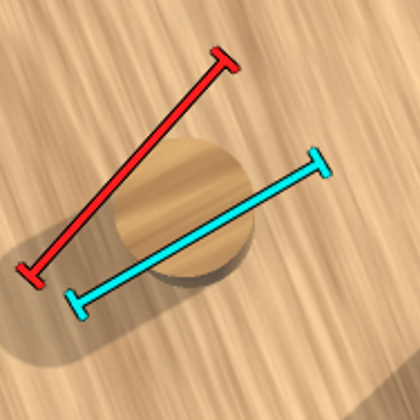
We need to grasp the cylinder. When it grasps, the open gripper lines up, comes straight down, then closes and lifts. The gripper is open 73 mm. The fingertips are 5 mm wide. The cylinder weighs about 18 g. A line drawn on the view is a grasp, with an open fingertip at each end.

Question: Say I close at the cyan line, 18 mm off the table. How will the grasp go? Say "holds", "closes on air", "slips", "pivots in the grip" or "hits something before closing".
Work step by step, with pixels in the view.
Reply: Open fingertips: (76, 305) and (319, 162)
Way in: clear.
The fingers overlap it by 13 mm from their tips.
Width at the pads: 33 mm
Once gripped, the pads press on it about 10° from head-on.
Weight: about 18 g
Center of mass: (187, 215), 6 mm horizontally from the middle of where it's gripped
The pads can hold that.
Answer: holds
